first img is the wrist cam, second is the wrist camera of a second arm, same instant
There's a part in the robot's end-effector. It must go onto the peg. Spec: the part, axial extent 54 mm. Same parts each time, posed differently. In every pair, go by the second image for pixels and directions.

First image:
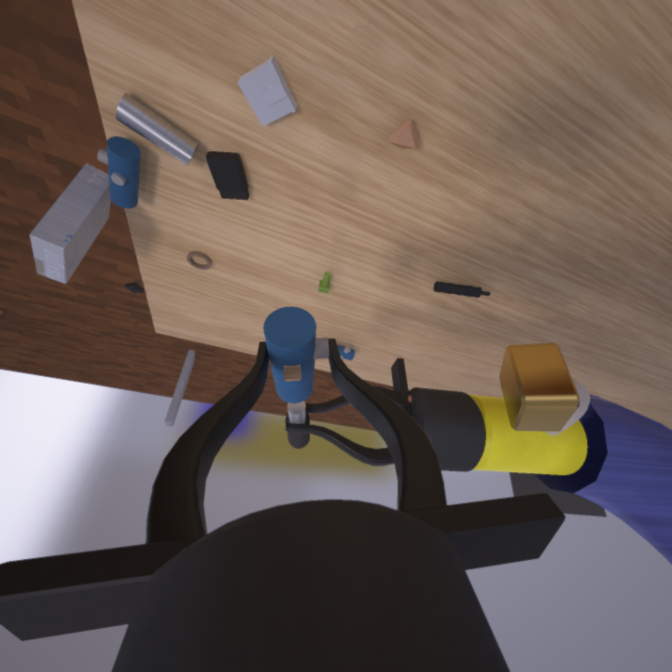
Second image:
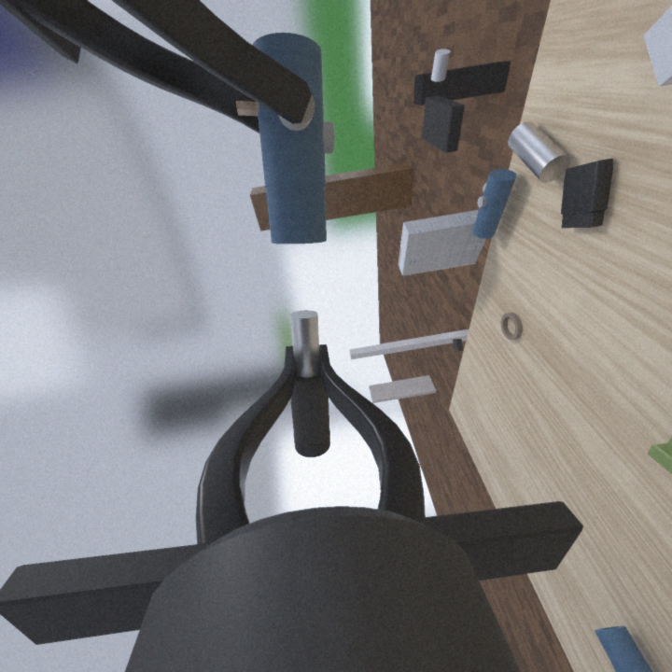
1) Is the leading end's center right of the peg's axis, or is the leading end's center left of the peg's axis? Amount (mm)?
0.0 mm

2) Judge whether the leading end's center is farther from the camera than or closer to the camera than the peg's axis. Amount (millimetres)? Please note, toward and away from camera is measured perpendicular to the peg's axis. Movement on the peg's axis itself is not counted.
0.0 mm

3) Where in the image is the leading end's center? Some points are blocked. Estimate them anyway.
(299, 241)

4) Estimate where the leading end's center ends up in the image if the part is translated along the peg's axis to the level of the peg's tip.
(304, 314)

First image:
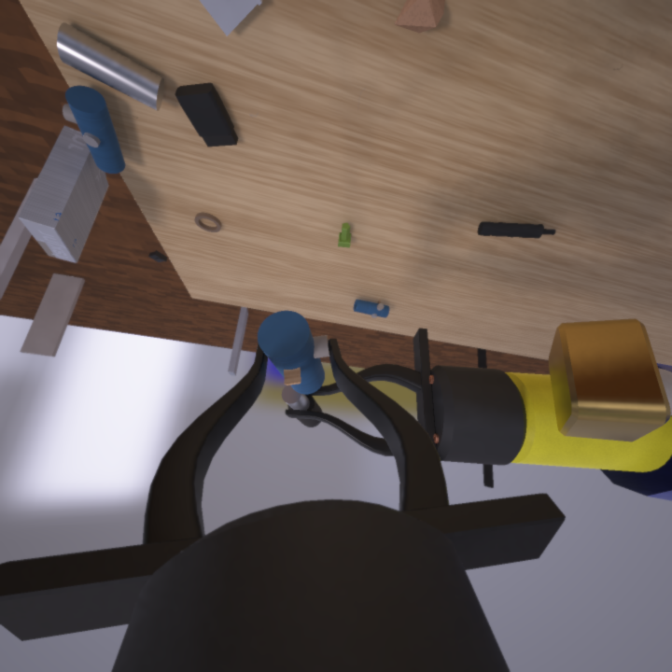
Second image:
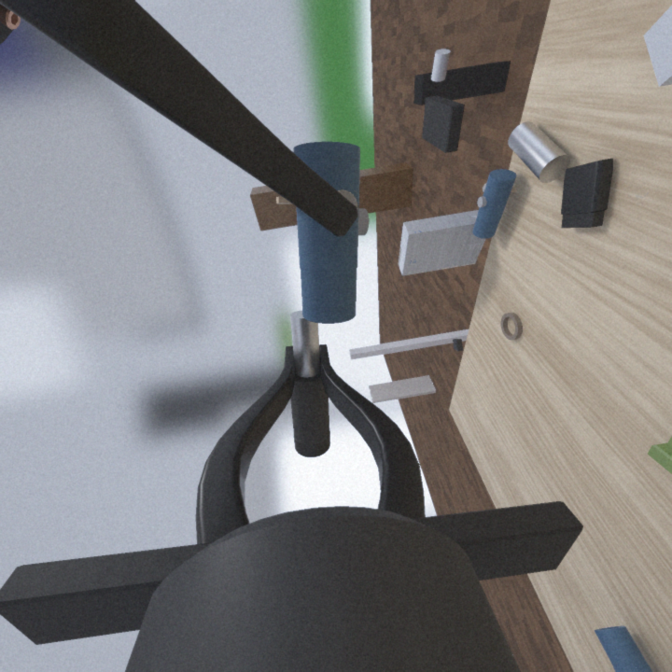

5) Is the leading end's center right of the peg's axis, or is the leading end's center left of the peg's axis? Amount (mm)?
Right, 9.9 mm

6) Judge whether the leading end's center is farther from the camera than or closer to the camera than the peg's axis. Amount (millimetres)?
Closer, 7.6 mm

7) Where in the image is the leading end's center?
(329, 315)

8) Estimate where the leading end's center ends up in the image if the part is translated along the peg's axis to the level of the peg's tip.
(329, 318)

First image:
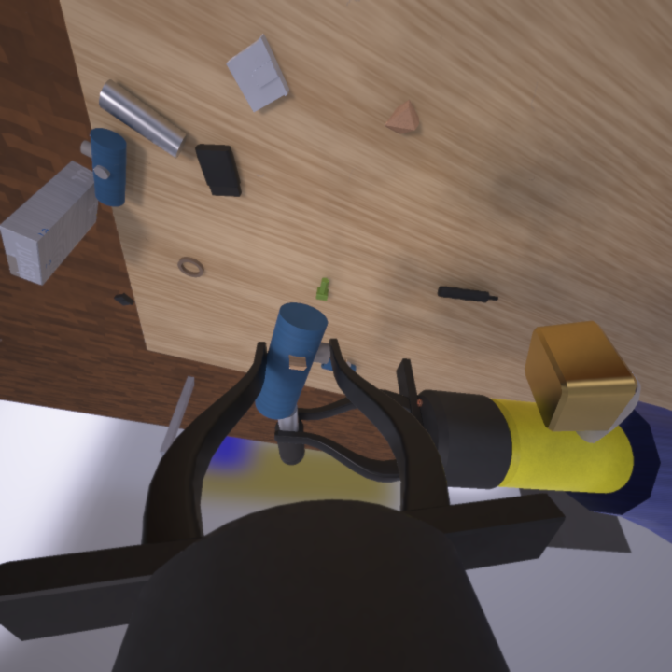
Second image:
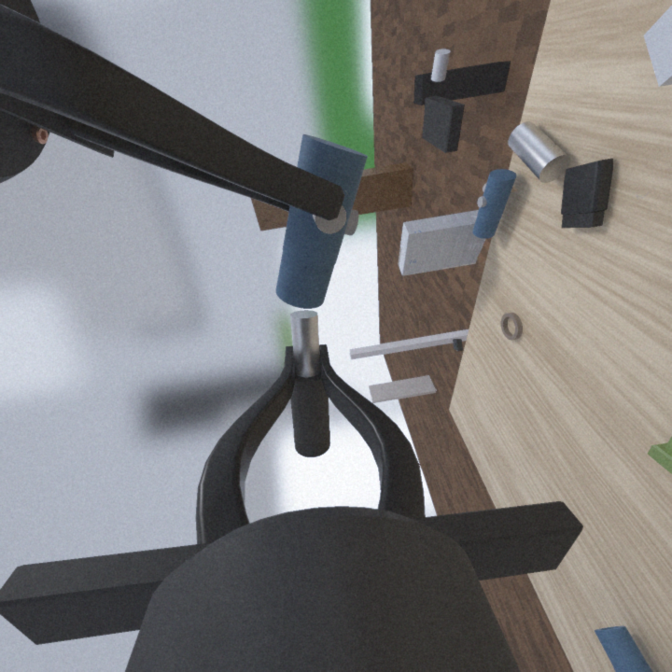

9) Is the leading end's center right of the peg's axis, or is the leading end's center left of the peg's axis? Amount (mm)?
Left, 1.1 mm

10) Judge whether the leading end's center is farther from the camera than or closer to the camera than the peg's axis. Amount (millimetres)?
Farther, 5.3 mm

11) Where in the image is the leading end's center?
(300, 295)

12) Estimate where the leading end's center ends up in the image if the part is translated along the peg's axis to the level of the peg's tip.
(301, 310)

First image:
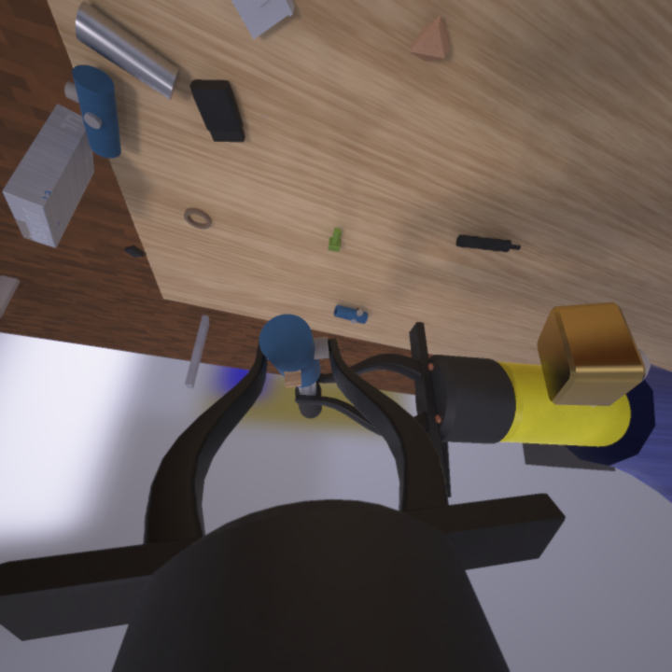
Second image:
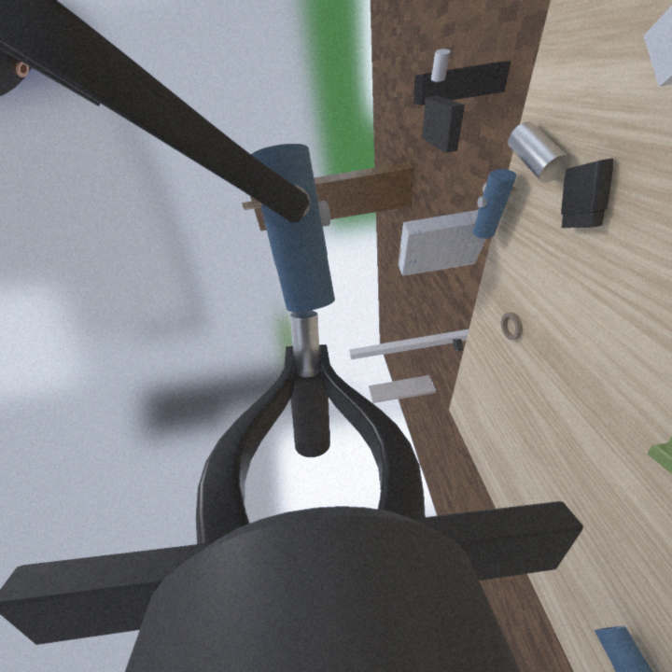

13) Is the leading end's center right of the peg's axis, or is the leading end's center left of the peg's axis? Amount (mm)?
Right, 3.0 mm

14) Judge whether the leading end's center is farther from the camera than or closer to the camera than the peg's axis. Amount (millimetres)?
Farther, 1.8 mm

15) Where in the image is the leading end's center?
(311, 304)

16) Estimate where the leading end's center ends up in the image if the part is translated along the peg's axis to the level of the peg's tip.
(311, 312)

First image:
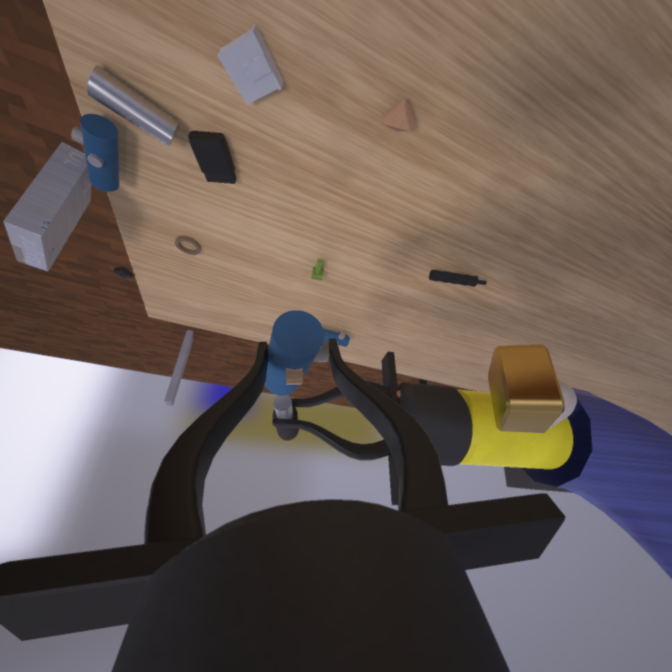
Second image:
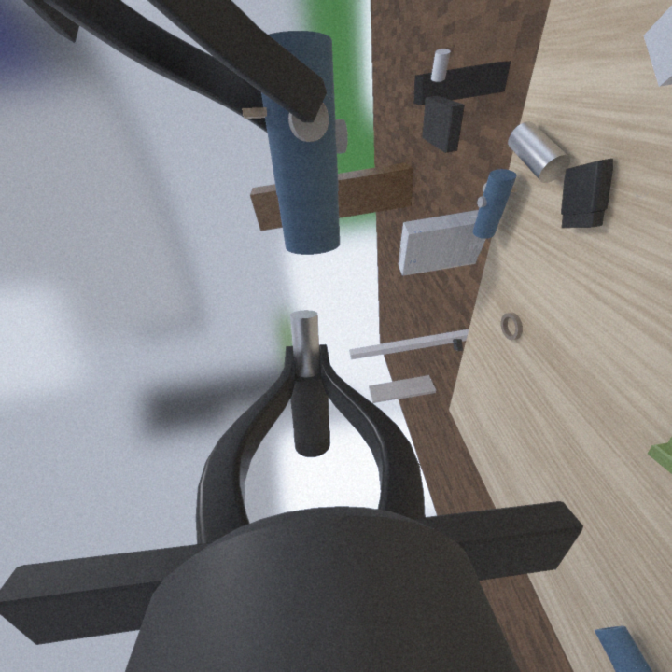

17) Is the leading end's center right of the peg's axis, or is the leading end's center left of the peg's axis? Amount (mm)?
Right, 5.0 mm

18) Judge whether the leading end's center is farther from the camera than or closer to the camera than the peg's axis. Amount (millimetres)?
Closer, 0.9 mm

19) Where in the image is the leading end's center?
(313, 246)

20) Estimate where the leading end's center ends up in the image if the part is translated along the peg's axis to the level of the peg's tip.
(316, 314)
